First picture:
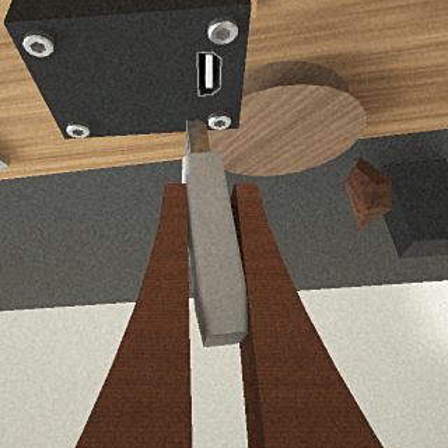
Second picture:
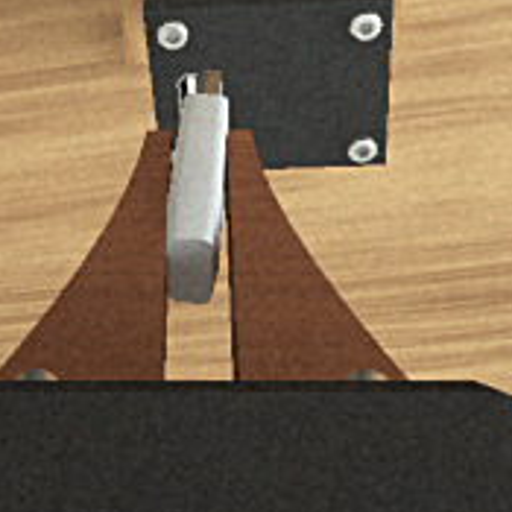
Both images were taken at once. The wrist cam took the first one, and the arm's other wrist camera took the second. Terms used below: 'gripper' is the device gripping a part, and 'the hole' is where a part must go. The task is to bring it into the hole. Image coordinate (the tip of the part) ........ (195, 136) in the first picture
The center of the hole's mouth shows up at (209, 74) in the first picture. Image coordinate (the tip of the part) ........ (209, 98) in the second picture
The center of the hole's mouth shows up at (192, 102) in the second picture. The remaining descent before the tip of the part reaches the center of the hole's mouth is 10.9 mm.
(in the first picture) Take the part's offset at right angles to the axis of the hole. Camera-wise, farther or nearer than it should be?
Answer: Farther
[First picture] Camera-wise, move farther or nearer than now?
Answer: Nearer
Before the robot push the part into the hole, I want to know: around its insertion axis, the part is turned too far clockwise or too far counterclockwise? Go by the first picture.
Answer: Too far clockwise
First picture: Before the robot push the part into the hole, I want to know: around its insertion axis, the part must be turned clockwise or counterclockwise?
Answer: Counterclockwise
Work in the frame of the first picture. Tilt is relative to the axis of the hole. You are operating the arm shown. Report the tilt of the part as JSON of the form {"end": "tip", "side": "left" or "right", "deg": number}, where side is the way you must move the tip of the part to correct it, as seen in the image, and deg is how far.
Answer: {"end": "tip", "side": "right", "deg": 3}
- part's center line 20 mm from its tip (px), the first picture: (207, 218)
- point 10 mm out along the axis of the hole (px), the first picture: (213, 108)
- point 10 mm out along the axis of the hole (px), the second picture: (191, 133)
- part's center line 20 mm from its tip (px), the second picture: (200, 171)
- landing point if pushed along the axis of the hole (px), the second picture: (209, 65)
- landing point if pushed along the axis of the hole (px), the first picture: (192, 100)
